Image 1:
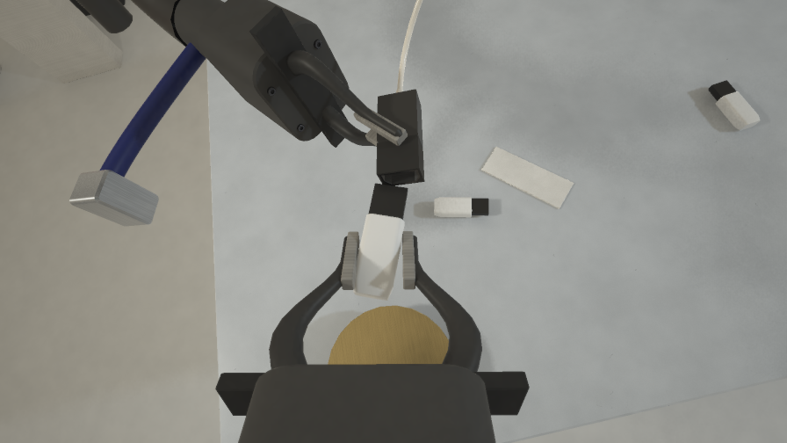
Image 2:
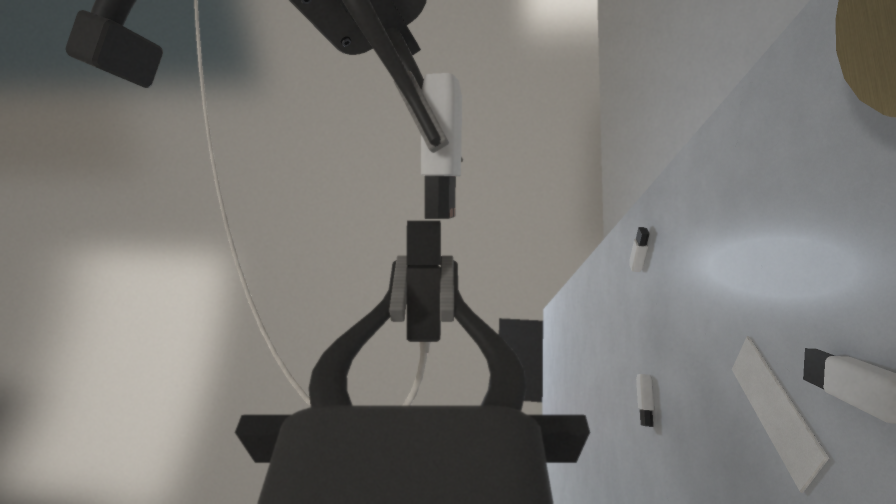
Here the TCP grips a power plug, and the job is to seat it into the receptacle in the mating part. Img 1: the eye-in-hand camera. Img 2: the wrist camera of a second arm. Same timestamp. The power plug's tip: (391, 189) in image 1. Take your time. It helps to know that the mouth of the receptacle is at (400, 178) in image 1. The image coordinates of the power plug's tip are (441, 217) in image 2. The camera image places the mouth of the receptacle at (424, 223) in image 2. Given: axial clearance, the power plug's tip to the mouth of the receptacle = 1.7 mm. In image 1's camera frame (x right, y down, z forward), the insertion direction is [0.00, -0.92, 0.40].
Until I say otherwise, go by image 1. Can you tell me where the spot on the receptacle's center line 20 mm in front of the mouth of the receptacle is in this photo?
(401, 215)
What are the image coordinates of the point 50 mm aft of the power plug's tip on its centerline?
(373, 285)
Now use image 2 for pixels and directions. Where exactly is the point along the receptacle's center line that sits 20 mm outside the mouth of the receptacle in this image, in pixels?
(425, 177)
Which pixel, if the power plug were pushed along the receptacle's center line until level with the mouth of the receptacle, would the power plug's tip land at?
(441, 221)
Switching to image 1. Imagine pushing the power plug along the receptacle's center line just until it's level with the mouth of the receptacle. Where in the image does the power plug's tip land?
(391, 186)
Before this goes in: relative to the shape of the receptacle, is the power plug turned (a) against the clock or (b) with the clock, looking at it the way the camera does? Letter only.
b
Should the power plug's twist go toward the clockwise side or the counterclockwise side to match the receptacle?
counterclockwise
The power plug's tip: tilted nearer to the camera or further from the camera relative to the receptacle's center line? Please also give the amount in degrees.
Nearer, 3 deg
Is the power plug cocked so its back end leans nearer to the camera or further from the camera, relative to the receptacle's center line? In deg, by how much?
Further, 3 deg
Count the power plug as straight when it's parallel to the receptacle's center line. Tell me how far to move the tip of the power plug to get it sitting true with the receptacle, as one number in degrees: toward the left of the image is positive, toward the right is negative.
10°
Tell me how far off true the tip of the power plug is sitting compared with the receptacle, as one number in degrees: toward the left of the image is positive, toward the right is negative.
-10°
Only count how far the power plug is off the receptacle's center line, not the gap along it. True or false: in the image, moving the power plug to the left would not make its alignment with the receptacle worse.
False
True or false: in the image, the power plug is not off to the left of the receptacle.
False
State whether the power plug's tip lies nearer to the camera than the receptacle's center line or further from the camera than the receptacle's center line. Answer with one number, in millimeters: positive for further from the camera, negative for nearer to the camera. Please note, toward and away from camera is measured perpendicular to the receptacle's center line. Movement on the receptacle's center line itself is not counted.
8.5
